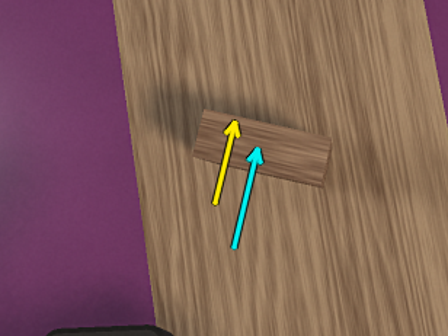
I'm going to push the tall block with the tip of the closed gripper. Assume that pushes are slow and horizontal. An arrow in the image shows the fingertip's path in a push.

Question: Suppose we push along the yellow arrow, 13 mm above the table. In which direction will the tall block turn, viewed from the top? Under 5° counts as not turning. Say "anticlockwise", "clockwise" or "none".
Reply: clockwise
